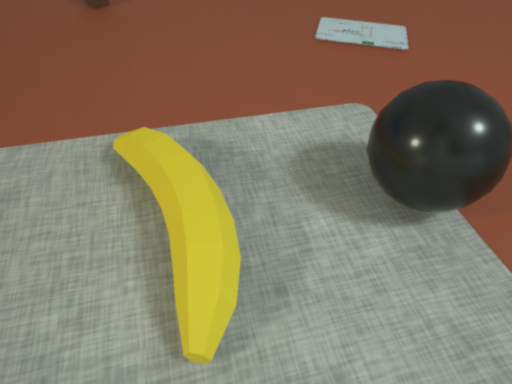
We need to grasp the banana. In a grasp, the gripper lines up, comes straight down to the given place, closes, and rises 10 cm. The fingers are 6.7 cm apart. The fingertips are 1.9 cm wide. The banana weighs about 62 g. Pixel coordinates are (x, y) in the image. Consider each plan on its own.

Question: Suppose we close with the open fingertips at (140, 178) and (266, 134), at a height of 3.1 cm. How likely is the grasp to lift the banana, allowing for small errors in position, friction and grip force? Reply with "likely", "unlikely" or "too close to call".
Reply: unlikely

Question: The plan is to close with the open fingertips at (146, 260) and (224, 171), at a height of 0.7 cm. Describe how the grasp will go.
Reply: It's held firmly, and lifts cleanly.

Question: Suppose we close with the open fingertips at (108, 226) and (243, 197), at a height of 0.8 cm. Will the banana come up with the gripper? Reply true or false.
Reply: true
